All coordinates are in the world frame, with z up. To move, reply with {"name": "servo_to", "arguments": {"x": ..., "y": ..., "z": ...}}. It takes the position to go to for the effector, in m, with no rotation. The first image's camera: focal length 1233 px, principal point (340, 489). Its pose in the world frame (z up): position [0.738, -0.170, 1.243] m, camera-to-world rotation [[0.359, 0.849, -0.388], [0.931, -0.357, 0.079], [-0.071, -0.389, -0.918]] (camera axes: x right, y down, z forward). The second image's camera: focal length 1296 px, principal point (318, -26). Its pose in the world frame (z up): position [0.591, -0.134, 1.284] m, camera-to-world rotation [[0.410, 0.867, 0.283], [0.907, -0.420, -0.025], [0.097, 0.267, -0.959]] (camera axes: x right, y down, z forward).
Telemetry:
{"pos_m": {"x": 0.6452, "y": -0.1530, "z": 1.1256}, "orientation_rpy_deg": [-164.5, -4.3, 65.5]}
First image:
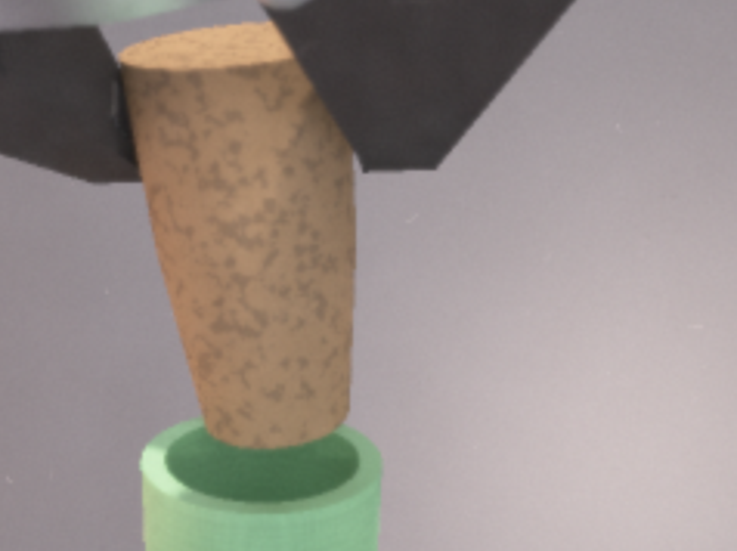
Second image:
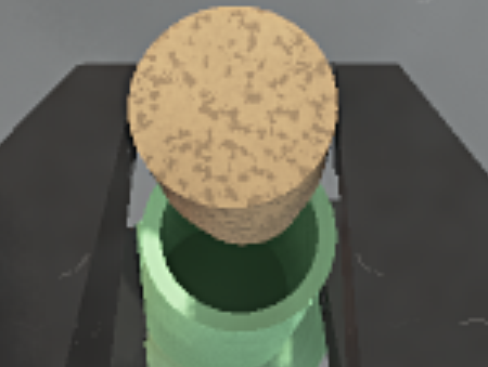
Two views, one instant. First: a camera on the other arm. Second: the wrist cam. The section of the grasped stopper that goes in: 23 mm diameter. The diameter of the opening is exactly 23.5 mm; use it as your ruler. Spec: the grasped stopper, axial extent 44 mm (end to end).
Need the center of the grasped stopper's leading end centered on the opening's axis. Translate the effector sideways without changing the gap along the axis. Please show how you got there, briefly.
Now at {"x": 0.6452, "y": -0.1530, "z": 1.1256}
Move by {"x": 0.0043, "y": -0.0028, "z": 0.0043}
x: 0.6452 + 0.0043 = 0.6495
y: -0.1530 - 0.0028 = -0.1558
z: 1.1256 + 0.0043 = 1.1299
So: {"name": "servo_to", "arguments": {"x": 0.6495, "y": -0.1558, "z": 1.1299}}
